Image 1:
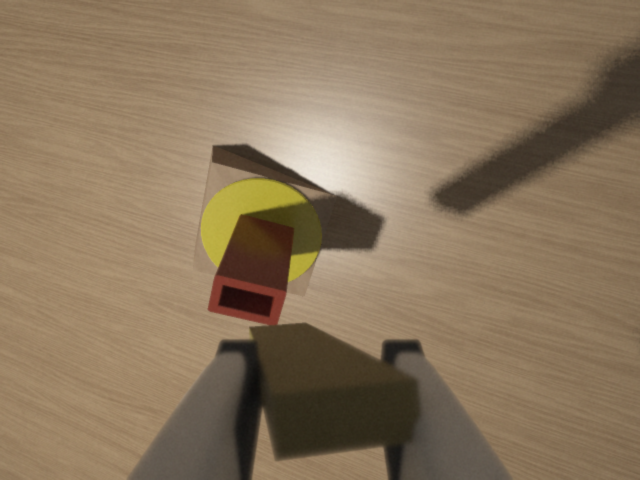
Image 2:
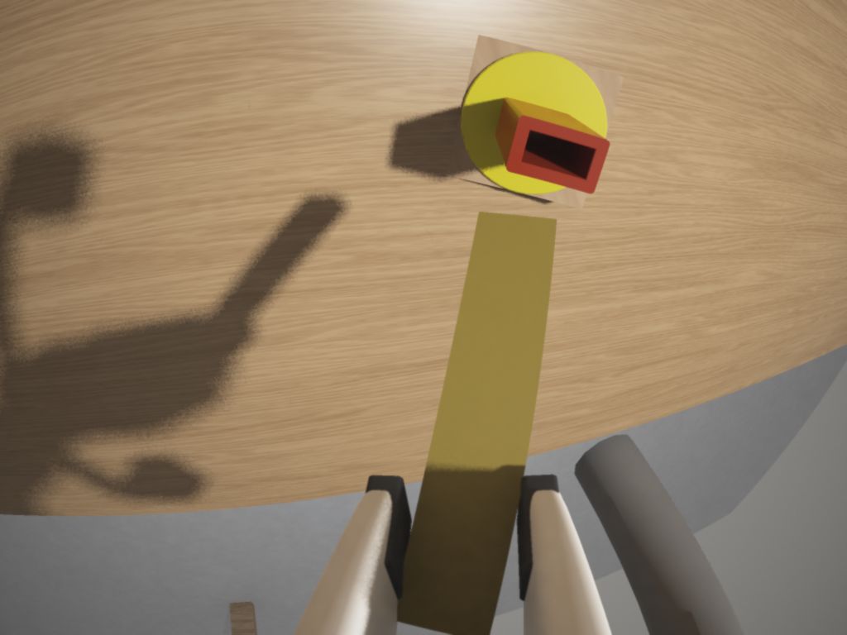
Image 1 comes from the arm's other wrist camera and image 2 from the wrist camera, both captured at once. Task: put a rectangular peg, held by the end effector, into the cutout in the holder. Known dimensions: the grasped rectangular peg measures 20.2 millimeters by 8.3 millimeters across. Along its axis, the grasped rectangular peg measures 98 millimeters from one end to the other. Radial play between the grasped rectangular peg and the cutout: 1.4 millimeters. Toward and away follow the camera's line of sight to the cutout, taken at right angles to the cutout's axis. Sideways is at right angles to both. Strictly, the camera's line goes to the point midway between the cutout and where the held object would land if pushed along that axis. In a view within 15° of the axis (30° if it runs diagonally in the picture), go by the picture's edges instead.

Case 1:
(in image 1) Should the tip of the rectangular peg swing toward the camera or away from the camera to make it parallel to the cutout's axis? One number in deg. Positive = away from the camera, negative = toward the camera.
-35
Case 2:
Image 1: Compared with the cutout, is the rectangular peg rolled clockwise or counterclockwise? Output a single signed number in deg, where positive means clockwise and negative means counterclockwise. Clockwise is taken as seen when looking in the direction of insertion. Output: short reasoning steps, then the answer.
Across its tip, its midline runs from (249,338) to (306,334)
Matched to the cutout, that would run from (250,330) to (305,342)
So it's rolled about 16° counterclockwise
Answer: -16
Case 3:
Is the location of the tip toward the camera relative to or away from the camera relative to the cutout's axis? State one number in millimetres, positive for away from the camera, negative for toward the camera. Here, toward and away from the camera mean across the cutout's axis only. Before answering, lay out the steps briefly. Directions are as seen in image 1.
Image 1: tip at (278,336), cutout at (246,301)
Image 2: tip at (517,224), cutout at (558,155)
Let g be the gap along the axis, d the offset away from image 1's camera, and s the offset to the right in image 1
s ≈ 14.7 mm
In image 1 it looks 9.3 mm out along the axis: 0.59 g + 0.8 d - 0.05 s = 9.3
In image 2 it looks 7.0 mm out along the axis: 0.28 g - 0.58 d - 0.76 s = 7.0
Solving: g = 36.0 mm, d = -14.0 mm
Answer: -14.0
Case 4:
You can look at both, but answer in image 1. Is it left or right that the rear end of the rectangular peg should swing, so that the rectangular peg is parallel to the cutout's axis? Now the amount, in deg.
Left, 4 deg
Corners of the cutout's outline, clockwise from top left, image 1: (222,285), (275,297), (269,317), (218,305)
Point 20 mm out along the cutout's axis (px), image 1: (239,331)
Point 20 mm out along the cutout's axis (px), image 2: (571,170)
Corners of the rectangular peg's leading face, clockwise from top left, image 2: (478,211), (556,219), (554,237), (481,229)
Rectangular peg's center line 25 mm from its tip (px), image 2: (505,309)
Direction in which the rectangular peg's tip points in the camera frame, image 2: [0.21, -0.90, 0.38]
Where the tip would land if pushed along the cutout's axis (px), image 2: (507,186)
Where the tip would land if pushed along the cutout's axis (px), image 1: (285,281)
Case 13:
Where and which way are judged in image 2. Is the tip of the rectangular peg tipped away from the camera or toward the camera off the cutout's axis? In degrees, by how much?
Toward, 26 deg
